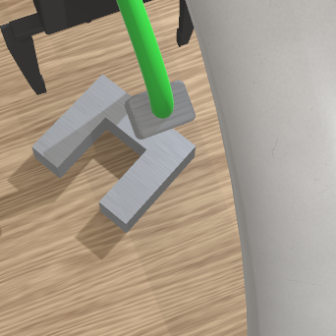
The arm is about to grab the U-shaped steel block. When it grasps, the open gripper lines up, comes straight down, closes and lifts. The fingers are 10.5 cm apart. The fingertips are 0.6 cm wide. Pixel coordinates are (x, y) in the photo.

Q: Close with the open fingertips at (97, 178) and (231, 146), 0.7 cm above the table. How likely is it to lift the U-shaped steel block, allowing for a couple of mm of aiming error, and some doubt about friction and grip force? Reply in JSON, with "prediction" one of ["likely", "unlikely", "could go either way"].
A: {"prediction": "likely"}
